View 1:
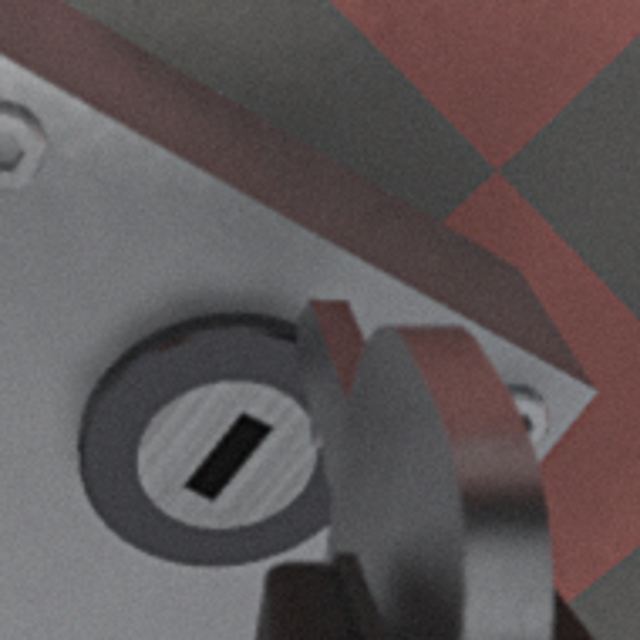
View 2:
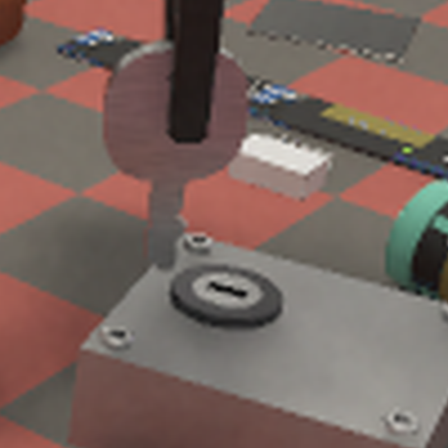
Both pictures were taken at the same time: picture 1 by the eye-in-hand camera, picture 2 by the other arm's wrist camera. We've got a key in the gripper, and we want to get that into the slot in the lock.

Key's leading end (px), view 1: (315, 332)
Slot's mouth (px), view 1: (227, 457)
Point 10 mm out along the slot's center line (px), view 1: (242, 536)
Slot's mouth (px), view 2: (227, 290)
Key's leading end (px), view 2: (164, 267)
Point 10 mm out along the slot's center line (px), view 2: (235, 246)
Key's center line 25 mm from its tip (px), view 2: (172, 156)
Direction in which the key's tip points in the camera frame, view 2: [0.03, 0.83, 0.56]
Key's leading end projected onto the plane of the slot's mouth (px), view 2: (163, 276)
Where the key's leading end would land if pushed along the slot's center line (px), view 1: (310, 318)
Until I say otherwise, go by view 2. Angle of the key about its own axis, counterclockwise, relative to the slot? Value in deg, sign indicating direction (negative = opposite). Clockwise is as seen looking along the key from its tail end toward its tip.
29
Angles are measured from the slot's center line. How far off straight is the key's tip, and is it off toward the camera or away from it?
2°, away from the camera
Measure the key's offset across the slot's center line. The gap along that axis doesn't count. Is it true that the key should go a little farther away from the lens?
No
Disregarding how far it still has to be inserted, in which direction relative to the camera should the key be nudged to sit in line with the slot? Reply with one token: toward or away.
toward
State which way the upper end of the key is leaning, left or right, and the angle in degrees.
Left, 4 degrees
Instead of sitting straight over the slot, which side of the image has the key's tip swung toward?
Right
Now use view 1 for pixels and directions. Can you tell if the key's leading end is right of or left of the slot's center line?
Right
